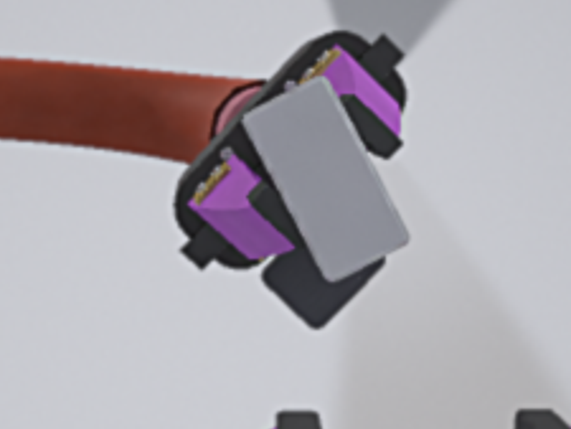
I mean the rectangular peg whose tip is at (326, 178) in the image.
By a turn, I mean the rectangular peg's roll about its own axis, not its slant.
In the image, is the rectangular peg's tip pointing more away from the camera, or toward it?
toward
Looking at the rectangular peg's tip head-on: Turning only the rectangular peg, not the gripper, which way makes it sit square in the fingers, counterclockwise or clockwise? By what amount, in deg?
19° counterclockwise
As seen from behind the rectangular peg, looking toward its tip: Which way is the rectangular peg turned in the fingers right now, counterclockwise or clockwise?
counterclockwise
